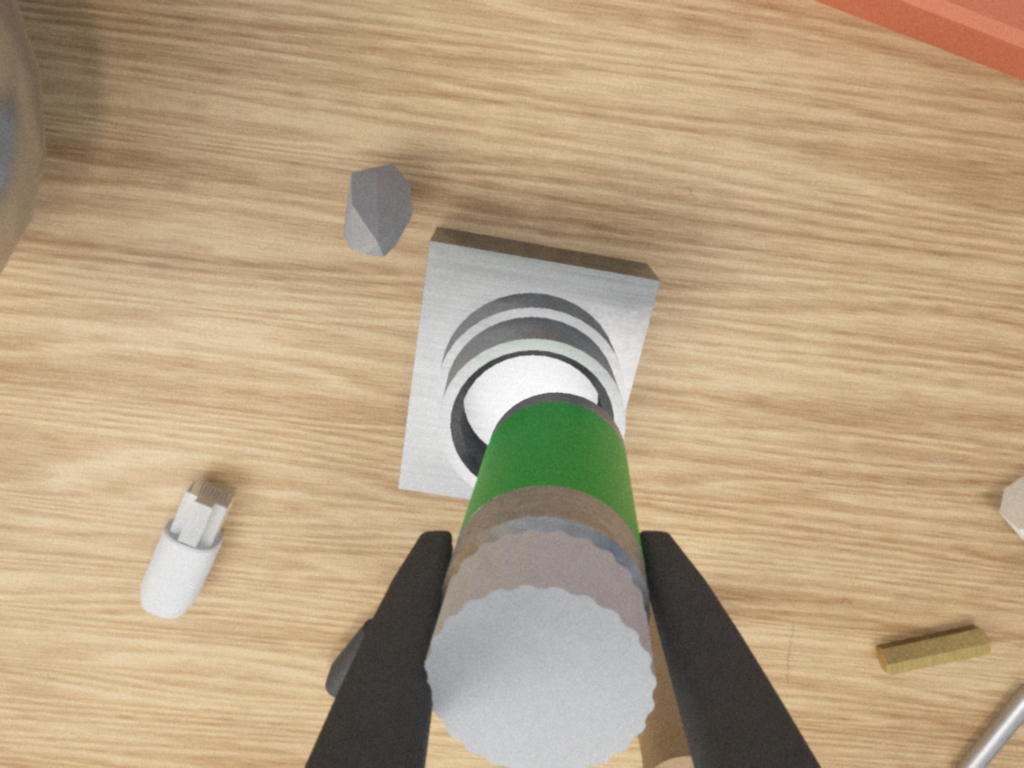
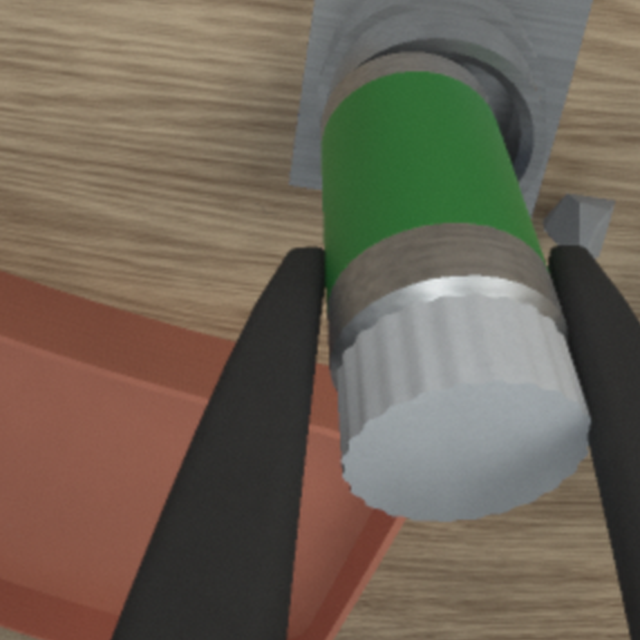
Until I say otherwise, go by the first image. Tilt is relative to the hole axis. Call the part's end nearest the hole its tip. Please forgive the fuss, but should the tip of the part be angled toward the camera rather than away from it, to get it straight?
Yes

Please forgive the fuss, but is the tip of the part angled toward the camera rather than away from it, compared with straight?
No

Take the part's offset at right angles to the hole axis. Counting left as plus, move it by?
4.5 mm

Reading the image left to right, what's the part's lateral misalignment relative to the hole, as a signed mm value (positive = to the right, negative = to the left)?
+4.5 mm

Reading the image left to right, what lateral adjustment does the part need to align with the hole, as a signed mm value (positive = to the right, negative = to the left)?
-4.5 mm

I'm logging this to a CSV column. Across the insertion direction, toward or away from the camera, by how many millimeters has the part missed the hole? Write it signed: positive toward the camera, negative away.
-5.6

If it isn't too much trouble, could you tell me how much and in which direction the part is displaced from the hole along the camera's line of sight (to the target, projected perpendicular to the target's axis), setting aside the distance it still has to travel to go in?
5.6 mm away from the camera

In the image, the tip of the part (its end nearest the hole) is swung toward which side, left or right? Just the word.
right

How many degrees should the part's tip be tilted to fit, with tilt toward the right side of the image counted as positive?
-5°

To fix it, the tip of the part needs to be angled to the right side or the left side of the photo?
It needs to be angled to the left side.
